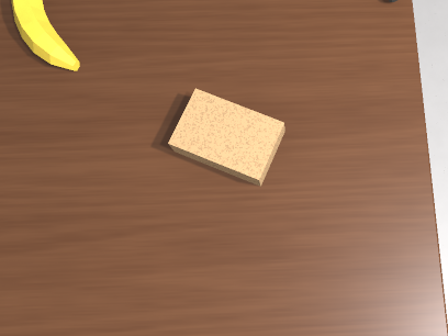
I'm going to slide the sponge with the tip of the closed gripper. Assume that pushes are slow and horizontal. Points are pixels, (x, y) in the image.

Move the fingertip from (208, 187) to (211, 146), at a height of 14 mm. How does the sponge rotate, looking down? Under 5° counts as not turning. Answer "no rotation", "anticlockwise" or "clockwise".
clockwise
